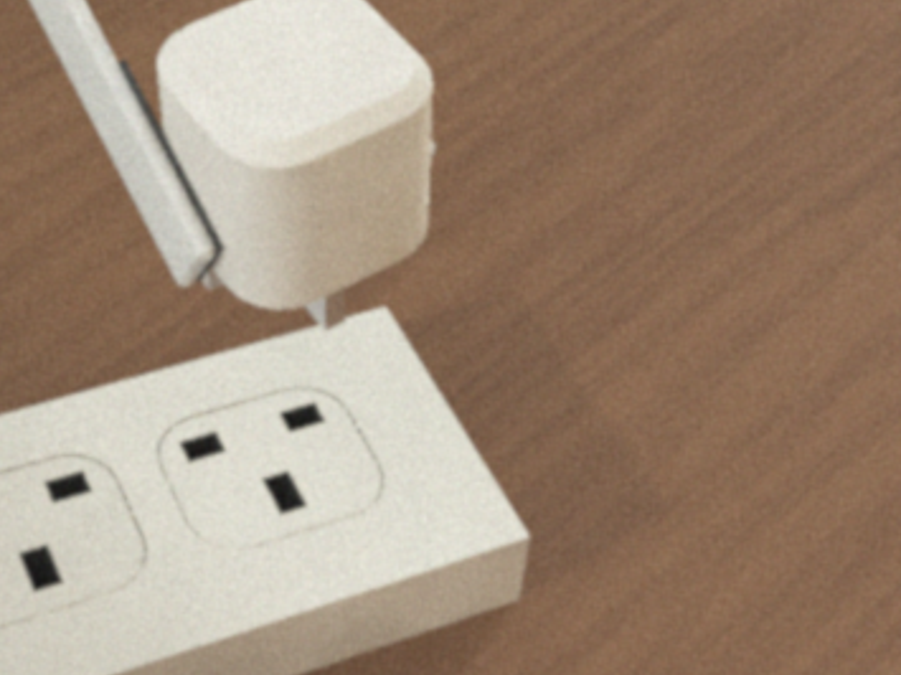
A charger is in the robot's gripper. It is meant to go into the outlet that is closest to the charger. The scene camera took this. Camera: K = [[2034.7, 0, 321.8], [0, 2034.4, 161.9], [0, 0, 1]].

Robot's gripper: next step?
Swing the charger's rear end 3.1 degrees right and 3.4 degrees away from the camera, pivoting on its lower end. Turn it 9.0 degrees clockwise, as seen from its rear end. Shift the charger 0.4 cm left and 1.2 cm away from the camera. Then guide it straight in.
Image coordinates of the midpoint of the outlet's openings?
(270, 465)
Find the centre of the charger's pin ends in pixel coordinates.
(300, 286)
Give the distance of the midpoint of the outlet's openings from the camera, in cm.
41.5 cm
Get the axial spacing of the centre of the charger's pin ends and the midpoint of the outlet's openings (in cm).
6.3 cm
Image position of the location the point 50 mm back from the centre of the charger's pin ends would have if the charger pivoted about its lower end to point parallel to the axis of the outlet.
(311, 65)
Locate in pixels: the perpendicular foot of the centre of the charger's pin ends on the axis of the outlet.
(279, 239)
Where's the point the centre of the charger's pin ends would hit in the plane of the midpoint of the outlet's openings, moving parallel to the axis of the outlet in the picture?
(289, 513)
